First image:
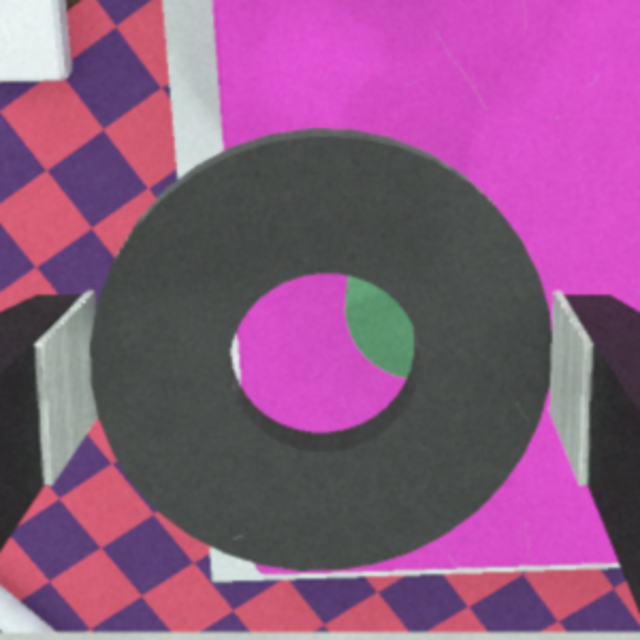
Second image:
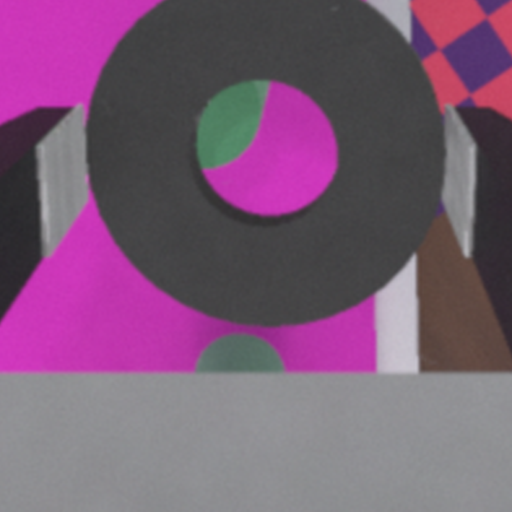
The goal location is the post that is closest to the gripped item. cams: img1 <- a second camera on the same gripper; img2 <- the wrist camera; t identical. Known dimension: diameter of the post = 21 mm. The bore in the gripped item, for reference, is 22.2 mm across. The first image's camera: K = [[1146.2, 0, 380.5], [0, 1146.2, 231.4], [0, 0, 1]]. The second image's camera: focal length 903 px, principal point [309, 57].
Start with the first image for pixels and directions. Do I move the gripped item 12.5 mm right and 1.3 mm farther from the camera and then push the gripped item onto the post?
No. Tilt the gripped item's back end 5° left, pivoting on its leading end. Then make that move, and slide it straight on.
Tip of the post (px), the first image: [421, 308]
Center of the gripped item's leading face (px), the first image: [323, 347]
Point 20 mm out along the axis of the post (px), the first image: [426, 362]
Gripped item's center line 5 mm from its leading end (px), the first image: [325, 362]
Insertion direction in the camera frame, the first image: [0.00, -0.26, 0.97]
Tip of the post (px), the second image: [200, 110]
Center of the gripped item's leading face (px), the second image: [267, 145]
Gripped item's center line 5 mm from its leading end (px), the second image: [262, 153]
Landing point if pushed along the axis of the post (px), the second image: [272, 119]
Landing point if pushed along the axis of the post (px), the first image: [330, 298]
